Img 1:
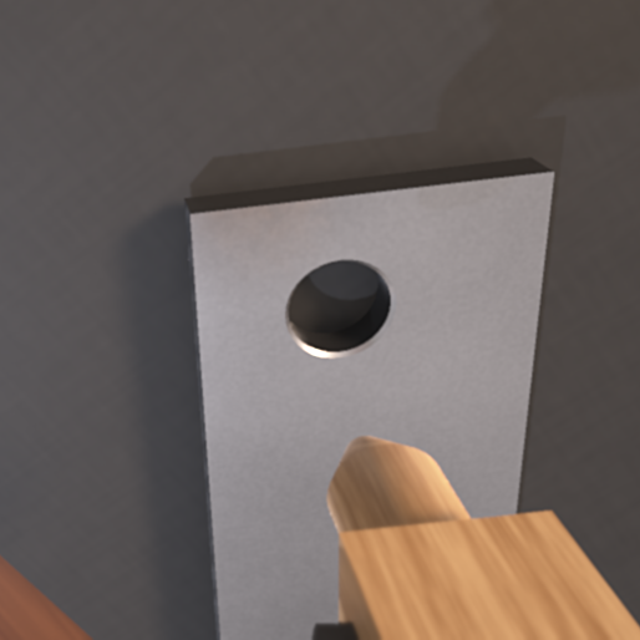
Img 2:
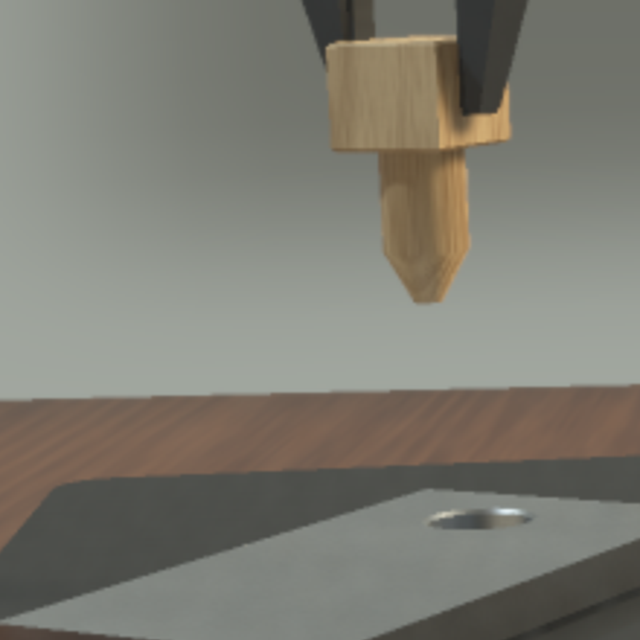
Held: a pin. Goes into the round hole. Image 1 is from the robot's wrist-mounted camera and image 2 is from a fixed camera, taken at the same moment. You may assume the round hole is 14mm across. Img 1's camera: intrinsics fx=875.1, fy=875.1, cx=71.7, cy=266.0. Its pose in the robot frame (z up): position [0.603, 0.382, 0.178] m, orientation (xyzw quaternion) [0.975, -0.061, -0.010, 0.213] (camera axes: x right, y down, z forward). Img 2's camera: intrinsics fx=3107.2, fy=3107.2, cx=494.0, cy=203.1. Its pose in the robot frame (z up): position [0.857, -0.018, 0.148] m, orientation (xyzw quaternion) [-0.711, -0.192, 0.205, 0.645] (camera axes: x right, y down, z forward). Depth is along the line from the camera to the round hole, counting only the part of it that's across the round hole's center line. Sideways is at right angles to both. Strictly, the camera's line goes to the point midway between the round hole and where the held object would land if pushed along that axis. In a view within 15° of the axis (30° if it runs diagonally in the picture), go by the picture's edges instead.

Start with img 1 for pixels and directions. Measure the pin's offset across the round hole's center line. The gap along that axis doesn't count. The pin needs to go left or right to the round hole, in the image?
Right
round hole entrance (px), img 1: [340, 309]
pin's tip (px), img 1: [363, 450]
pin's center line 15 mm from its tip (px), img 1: [413, 549]
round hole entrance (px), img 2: [479, 518]
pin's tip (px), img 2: [428, 301]
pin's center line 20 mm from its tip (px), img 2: [421, 151]
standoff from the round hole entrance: 29 mm
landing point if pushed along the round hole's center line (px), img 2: [438, 517]
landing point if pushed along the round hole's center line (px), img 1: [298, 321]
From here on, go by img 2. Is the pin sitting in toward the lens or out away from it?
out
